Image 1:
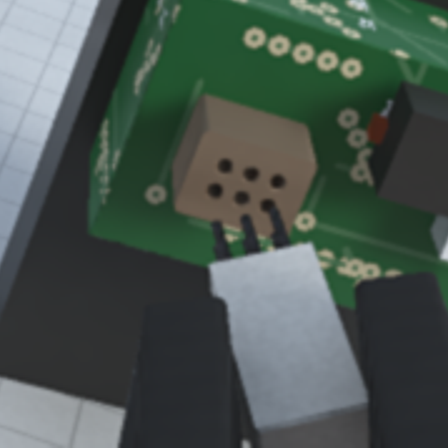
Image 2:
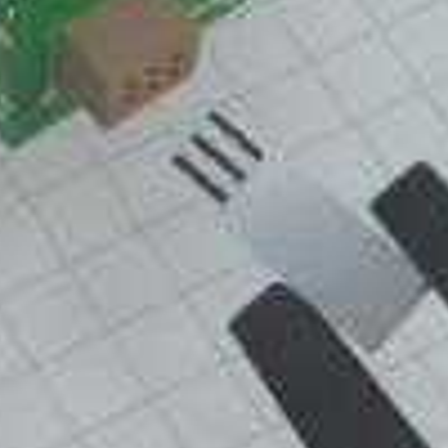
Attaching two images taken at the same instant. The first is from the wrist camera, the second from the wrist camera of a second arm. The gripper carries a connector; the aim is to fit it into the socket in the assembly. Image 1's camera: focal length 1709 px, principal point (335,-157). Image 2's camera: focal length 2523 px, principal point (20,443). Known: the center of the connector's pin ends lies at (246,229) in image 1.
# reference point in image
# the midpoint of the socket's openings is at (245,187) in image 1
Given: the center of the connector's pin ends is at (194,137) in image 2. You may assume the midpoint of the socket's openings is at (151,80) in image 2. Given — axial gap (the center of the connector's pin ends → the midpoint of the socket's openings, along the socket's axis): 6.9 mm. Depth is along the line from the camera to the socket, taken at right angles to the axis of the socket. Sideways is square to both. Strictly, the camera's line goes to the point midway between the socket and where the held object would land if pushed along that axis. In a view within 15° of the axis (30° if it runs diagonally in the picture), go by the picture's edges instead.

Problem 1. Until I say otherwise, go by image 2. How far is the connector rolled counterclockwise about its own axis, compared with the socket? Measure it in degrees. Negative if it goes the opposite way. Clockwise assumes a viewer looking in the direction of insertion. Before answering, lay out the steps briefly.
Across its tip, its midline runs from (174,161) to (215,113)
Matched to the socket, that would run from (173,157) to (215,117)
So it's rolled about 26° counterclockwise
Answer: +26
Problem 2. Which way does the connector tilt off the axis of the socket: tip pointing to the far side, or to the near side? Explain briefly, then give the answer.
If it were straight, the connector would be seen about 69° from end-on
It's seen about 78° from end-on
Its tail end leans 78 - 69 = 9° to the far side, so its tip points to the near side
Answer: Near side
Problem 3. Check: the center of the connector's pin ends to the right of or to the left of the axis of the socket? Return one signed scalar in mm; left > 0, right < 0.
+0.5
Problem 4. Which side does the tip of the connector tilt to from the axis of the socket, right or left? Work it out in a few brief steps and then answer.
Tip at (194,137)
20 mm back along its center line: (357,279)
If it were straight, that would be at (333,292)
The difference has a component of 27.6 px right
At about 11.22 px/mm, that's 27.6 / 11.22 = 2.5 mm
Its tail end leans asin(2.5 / 20) = 7° that way, so its tip points left
Answer: Left
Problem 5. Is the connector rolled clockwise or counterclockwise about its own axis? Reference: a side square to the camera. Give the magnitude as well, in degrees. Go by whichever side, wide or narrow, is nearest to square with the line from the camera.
Unclear from this view: somewhere between 4° clockwise and 28° counterclockwise. A closer look or another angle would help.
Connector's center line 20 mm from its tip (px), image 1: (299,395)
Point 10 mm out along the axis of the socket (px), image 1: (254,243)
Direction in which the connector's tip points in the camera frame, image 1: [-0.25, -0.43, 0.87]
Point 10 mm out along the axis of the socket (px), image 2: (218,155)
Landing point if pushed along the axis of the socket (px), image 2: (148,85)
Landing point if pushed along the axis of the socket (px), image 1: (240,191)
